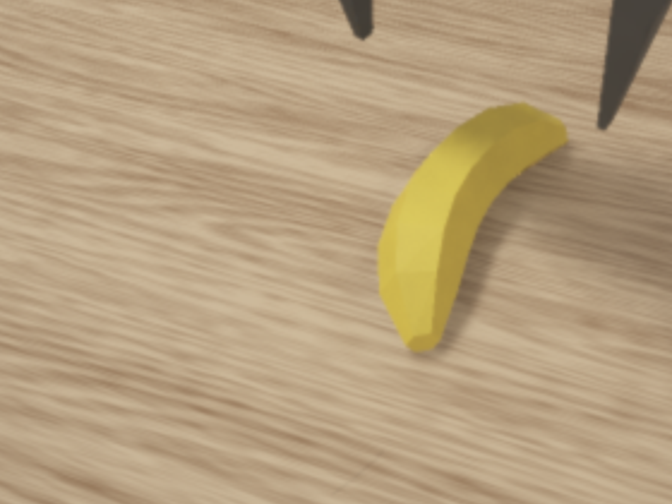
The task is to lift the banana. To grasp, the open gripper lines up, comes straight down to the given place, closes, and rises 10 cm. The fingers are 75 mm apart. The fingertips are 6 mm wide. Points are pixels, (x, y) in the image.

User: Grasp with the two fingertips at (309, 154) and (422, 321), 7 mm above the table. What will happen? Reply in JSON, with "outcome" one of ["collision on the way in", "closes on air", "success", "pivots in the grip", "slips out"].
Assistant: {"outcome": "collision on the way in"}
